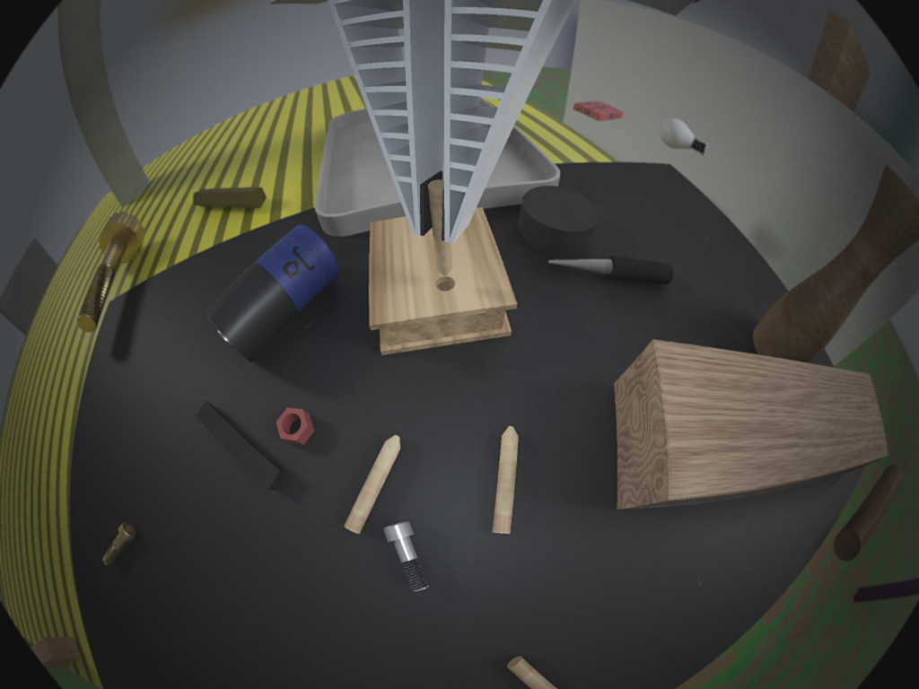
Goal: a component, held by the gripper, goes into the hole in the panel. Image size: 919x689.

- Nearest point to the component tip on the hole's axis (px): [444, 272]
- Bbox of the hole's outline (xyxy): [435, 276, 455, 291]
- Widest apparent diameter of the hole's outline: 20 px
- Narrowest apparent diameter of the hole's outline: 15 px
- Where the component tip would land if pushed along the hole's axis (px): [445, 284]
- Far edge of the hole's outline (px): [444, 276]
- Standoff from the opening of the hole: 6.3 mm
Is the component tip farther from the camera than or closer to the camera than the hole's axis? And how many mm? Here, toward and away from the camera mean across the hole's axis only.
0.6 mm closer
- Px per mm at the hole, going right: 2.6
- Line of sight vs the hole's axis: 41°
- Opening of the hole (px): [445, 283]
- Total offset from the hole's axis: 0.6 mm
